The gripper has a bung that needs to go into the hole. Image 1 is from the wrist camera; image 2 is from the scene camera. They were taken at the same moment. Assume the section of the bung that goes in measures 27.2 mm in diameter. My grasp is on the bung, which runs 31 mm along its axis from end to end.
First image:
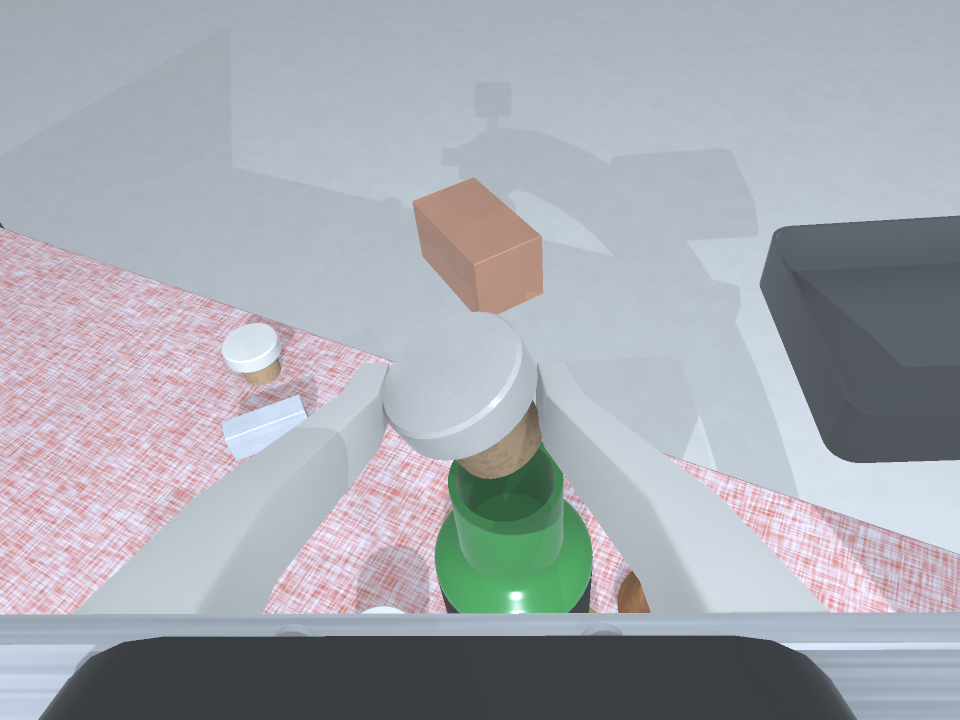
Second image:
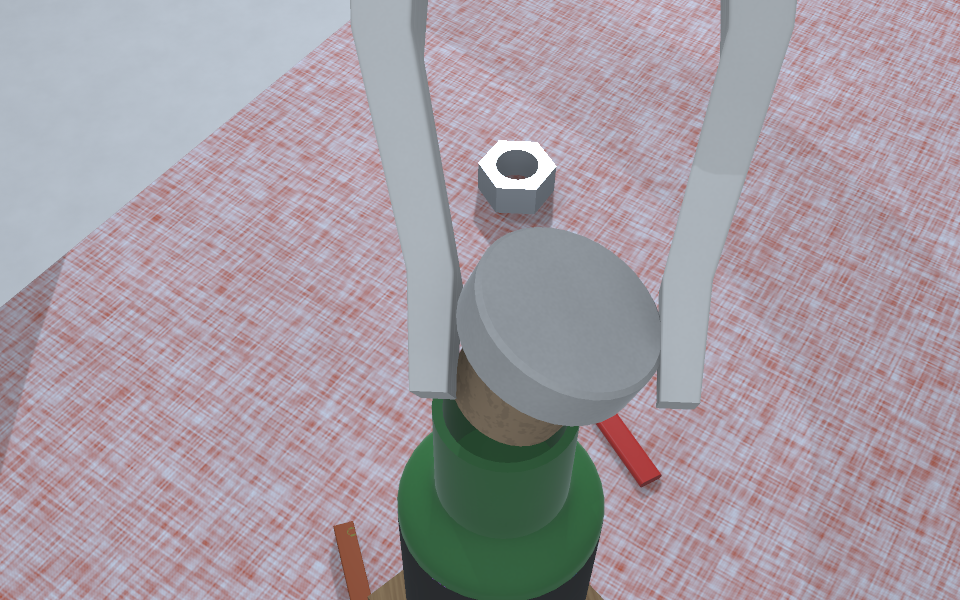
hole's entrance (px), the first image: (505, 477)
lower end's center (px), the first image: (499, 437)
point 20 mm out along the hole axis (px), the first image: (500, 434)
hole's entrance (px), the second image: (506, 406)
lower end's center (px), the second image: (509, 390)
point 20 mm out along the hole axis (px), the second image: (509, 352)
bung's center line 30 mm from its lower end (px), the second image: (572, 308)
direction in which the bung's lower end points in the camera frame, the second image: [-0.36, 0.56, 0.74]
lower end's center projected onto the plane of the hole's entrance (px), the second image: (507, 424)
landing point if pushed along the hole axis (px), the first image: (502, 464)
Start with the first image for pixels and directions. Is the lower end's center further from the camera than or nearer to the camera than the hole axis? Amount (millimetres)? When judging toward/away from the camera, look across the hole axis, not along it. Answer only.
further, 4.4 mm
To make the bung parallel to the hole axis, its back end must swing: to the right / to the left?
right
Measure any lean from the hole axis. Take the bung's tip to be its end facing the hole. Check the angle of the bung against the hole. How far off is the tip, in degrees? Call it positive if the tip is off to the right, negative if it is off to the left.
+21°
